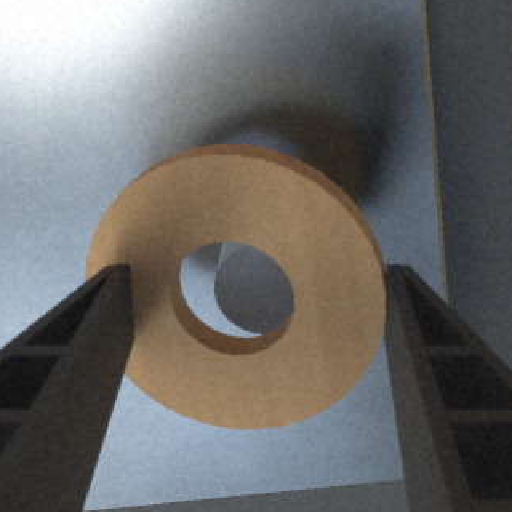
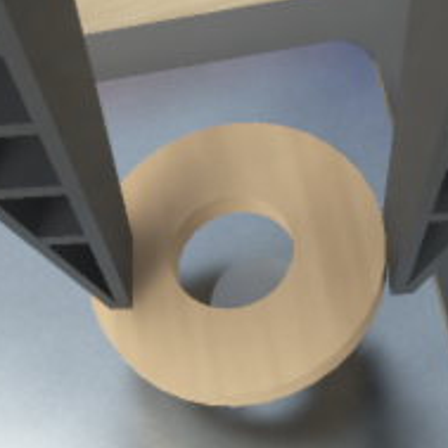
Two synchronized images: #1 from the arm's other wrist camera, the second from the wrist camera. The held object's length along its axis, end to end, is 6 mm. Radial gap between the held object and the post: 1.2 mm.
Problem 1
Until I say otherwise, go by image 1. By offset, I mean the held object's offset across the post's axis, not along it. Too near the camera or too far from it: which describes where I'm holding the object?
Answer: Too near the camera.
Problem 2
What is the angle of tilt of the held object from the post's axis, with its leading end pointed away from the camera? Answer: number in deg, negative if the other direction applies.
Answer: -1
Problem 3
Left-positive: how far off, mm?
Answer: 4 mm
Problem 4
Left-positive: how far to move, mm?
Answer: -4 mm
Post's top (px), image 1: (265, 289)
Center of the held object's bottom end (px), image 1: (239, 283)
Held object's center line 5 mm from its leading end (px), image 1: (232, 297)
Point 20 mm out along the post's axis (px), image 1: (259, 352)
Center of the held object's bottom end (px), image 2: (237, 265)
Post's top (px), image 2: (263, 304)
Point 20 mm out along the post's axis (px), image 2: (260, 250)
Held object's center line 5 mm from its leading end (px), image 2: (232, 252)
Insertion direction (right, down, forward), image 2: [0.11, 0.43, 0.90]
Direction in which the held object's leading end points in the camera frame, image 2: [0.24, 0.41, 0.88]
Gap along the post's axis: 6 mm
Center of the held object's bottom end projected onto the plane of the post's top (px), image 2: (239, 281)
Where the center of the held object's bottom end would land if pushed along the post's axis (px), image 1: (242, 266)
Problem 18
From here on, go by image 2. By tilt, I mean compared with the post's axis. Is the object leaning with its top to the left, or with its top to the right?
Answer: Top to the left
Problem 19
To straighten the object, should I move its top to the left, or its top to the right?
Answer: Top to the right
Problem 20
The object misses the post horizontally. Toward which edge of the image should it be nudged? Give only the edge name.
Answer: right
